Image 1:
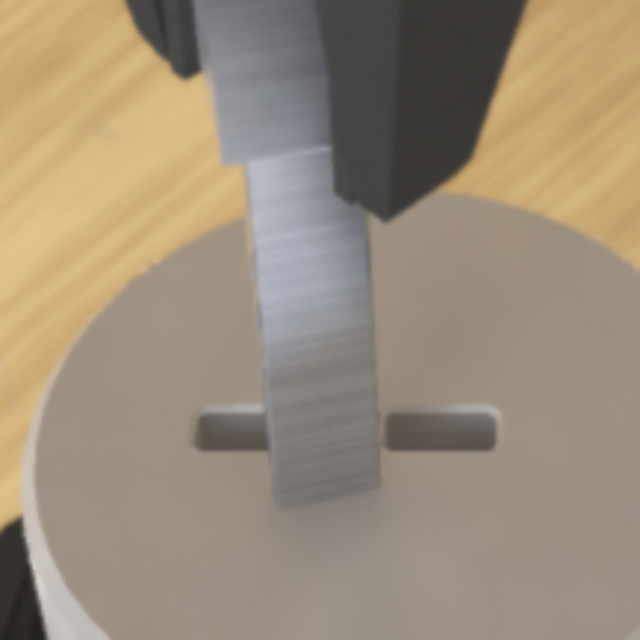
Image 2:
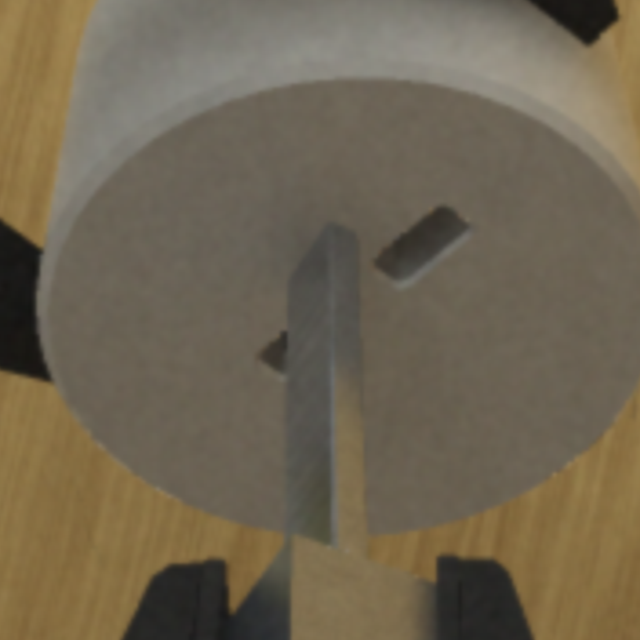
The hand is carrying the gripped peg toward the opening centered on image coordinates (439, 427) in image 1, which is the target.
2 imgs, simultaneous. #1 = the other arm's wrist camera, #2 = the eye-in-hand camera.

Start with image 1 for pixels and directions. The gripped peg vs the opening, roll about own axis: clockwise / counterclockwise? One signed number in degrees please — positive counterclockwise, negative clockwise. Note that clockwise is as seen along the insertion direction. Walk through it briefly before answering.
Across its tip, its midline runs from (273, 498) to (378, 475)
Matched to the opening, that would run from (273, 486) to (379, 486)
So it's rolled about 15° counterclockwise
Answer: 15
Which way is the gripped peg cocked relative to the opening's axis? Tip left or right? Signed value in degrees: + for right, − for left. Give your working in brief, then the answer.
Tip at (326, 486)
30 mm back along its center line: (303, 159)
If it were straight, that would be at (303, 159)
The difference has a component of 0.0 px left
At about 16.07 px/mm, that's 0.0 / 16.07 = 0.0 mm
Its back end leans asin(0.0 / 30) = 0° that way
Answer: 0
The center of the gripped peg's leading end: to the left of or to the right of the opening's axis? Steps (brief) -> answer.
Tip at (326, 486), opening at (439, 427)
Gap along the axis ≈ 0.1 mm
Pushed straight in, it lands at (326, 488)
Its miss has a component of 115.7 px left
Scale that way ≈ 13.57 px/mm
Offset = 115.7 / 13.57 = 8.5 mm
Answer: left
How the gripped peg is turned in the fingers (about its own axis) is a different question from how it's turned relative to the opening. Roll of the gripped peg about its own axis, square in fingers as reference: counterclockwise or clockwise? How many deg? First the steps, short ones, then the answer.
Across its tip, its midline runs from (273, 498) to (378, 475)
Square in the fingers, that would run from (285, 518) to (366, 456)
So it's rolled about 30° clockwise
Answer: clockwise, 30°
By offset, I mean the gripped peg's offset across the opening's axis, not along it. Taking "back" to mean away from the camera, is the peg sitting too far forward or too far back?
too far forward
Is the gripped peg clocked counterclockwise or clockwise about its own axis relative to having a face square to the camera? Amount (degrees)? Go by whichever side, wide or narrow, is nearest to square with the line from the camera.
counterclockwise, 7°
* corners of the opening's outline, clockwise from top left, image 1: (384, 409), (496, 408), (497, 447), (381, 447)
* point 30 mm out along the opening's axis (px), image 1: (434, 107)
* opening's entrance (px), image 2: (304, 342)
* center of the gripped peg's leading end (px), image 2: (321, 256)
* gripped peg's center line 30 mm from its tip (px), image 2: (325, 548)
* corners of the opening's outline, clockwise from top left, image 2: (254, 360), (323, 303), (354, 325), (286, 381)
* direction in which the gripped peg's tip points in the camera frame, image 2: [-0.06, -0.48, 0.87]
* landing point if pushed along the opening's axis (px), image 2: (321, 255)
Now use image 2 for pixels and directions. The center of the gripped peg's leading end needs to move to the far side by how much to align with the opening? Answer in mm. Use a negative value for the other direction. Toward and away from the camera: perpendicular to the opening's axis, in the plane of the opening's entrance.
9.7
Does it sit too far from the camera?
No.
